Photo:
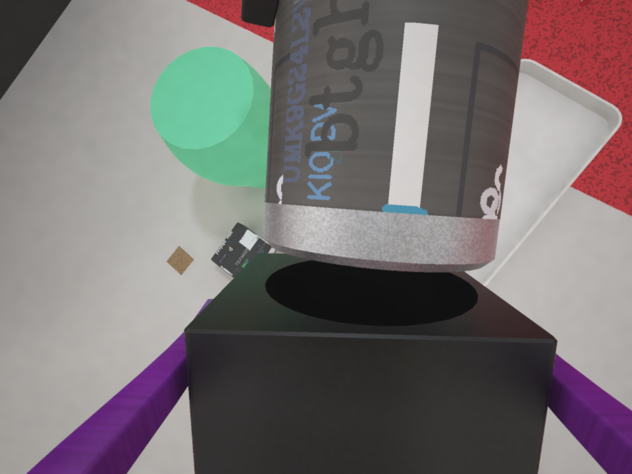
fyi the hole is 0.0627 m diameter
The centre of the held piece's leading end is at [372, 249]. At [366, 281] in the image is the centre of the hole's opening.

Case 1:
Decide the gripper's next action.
Tilt the held piece's rear end 3° to the left and 5° toward the viewer, pivoting on its leading end. Shift the held piece 1.2 mm to the left and 9.2 mm away from the viewer. Then guide it straight in.
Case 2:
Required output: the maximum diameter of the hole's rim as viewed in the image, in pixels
213 px
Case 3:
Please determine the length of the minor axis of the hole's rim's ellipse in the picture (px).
68 px
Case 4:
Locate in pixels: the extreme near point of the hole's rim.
[364, 325]
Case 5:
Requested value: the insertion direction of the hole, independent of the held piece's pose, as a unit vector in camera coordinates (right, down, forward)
[0.00, 0.98, 0.18]
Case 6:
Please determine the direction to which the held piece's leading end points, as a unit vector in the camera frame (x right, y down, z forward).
[-0.07, 0.99, 0.10]
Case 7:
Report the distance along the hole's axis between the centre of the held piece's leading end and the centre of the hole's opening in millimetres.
12.1 mm
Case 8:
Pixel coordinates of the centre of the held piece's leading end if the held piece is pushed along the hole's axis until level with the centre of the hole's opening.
[370, 291]
